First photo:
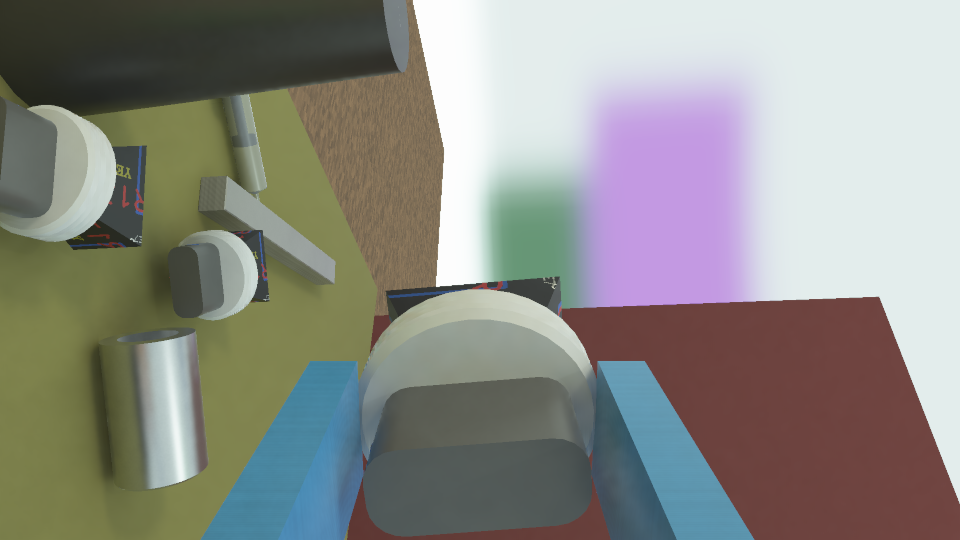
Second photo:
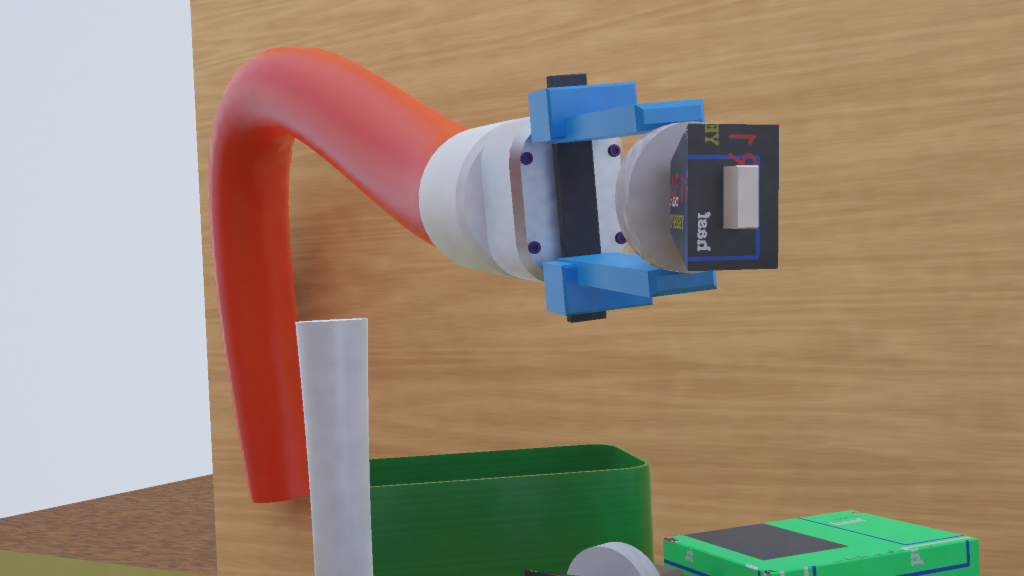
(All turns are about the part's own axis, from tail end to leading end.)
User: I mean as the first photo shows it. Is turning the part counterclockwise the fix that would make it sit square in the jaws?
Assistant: no
